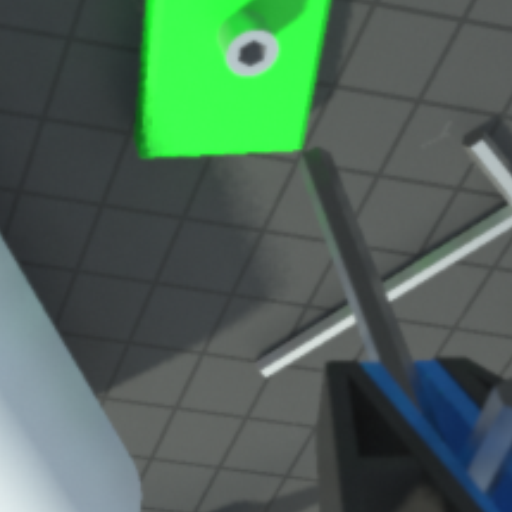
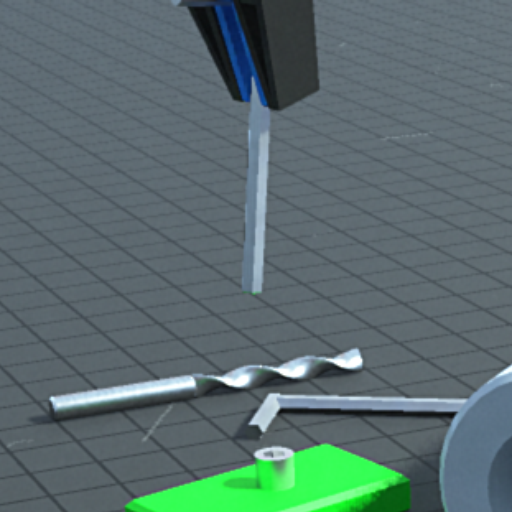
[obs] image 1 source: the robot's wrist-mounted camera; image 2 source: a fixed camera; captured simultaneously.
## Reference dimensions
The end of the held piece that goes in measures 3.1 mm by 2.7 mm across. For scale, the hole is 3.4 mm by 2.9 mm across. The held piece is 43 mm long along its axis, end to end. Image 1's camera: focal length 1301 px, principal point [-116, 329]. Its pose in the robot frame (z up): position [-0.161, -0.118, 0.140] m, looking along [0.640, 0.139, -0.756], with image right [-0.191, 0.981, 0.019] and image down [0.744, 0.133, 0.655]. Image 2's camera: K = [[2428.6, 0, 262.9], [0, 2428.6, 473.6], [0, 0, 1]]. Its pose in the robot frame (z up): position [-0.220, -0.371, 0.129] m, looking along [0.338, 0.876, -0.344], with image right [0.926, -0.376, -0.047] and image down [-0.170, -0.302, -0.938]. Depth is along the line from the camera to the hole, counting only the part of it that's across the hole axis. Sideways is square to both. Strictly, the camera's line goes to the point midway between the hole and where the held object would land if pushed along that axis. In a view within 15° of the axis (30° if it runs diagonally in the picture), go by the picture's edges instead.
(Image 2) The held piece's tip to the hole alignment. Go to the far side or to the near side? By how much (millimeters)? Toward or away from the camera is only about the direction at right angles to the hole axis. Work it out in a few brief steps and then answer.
Image 2: tip at [251, 291], hole at [273, 453]
Image 1: tip at [313, 157], hole at [252, 53]
Let g be the gap along the axis, d the offset away from image 2's camera, and s the offset to the right in image 2
s ≈ -2.0 mm
In image 2 it looks 22.9 mm out along the axis: 0.94 g + 0.34 d = 22.9
In image 1 it looks 11.5 mm out along the axis: 0.54 g + 0.75 d + 0.38 s = 11.5
Solving: g = 24.9 mm, d = -1.6 mm
=> 1.6 mm to the far side

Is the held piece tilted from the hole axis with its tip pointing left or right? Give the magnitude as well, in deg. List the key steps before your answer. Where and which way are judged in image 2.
Tip at [251, 291]
20 mm back along its center line: [258, 150]
If it were straight, that would be at [244, 152]
The difference has a component of 13.6 px right
At about 7.23 px/mm, that's 13.6 / 7.23 = 1.9 mm
Its rear end leans asin(1.9 / 20) = 5° that way, so its tip points left
=> 5 degrees left

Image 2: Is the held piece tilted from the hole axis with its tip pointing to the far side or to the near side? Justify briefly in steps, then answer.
Tip at [251, 291]
20 mm back along its center line: [258, 150]
If it were straight, that would be at [244, 152]
The difference has a component of 2.1 px to the far side
At about 1.58 px/mm, that's 2.1 / 1.58 = 1.3 mm
Its rear end leans asin(1.3 / 20) = 4° that way, so its tip points to the near side
=> near side
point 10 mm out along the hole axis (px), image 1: [274, 100]
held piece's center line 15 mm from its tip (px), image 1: [356, 268]
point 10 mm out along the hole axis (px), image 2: [270, 388]
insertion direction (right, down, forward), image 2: [0.05, 0.94, 0.34]
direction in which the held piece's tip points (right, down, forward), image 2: [-0.05, 0.96, 0.28]
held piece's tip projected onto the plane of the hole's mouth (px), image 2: [260, 458]
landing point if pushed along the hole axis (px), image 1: [252, 31]

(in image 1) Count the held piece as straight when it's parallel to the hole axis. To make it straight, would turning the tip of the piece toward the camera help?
No

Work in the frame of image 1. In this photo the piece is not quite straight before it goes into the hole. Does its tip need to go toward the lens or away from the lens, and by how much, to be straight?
Away from the lens, 6°
